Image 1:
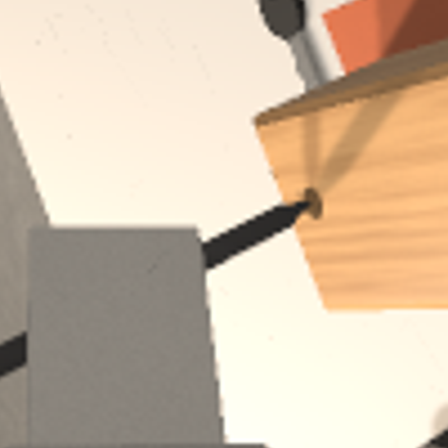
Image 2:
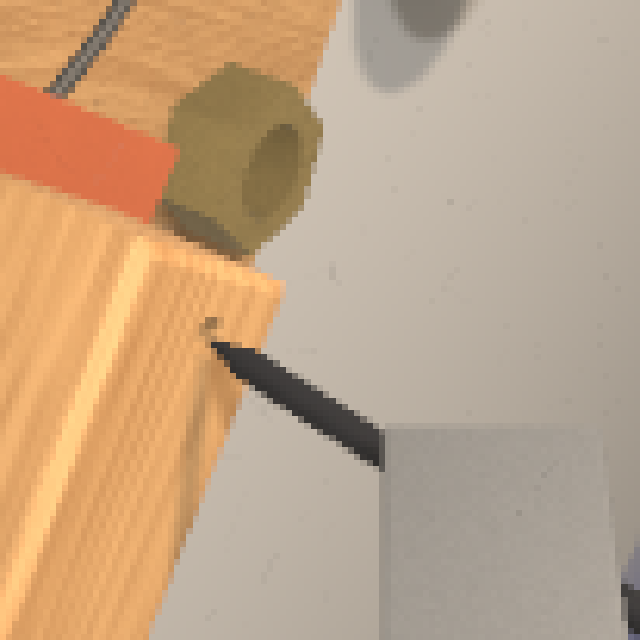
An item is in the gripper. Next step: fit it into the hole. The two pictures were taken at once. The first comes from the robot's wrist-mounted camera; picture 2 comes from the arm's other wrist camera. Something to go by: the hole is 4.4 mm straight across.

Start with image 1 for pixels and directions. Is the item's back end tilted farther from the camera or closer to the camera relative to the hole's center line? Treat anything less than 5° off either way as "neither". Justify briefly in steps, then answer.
Tip at [309, 202]
50 mm back along its center line: [33, 344]
If it were straight, that would be at [15, 350]
The difference has a component of 16.1 px closer to the camera
At about 2.56 px/mm, that's 16.1 / 2.56 = 6.3 mm
Its back end leans asin(6.3 / 50) = 7° that way, so its tip points farther from the camera
Answer: Closer
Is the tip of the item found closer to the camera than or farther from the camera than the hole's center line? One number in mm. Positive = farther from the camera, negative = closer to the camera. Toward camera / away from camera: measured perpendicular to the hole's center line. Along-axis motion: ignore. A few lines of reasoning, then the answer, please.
Image 1: tip at [309, 202], hole at [310, 201]
Image 2: tip at [208, 339], hole at [207, 340]
Let g be the gap along the axis, d the offset away from image 1's camera, and s the offset downward in image 1
s ≈ 0.1 mm
In image 1 it looks 0.2 mm out along the axis: 0.84 g + 0.55 d = 0.2
In image 2 it looks -0.1 mm across the axis (down is positive): -0.96 d + 0.28 s = -0.1
Solving: g = 0.2 mm, d = 0.1 mm
Answer: 0.1
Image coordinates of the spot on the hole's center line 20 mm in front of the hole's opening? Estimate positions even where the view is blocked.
[202, 256]
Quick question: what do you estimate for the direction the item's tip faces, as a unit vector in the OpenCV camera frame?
[0.79, -0.36, 0.49]
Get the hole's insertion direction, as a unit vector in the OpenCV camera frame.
[0.84, -0.38, 0.38]
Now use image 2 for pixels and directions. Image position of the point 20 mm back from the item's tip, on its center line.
[352, 432]
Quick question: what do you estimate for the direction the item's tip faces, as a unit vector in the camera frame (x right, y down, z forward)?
[-0.79, -0.50, 0.35]
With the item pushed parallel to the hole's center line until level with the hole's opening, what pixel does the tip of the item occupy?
[207, 339]
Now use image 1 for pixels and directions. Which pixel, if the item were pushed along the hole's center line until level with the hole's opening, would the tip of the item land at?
[310, 202]
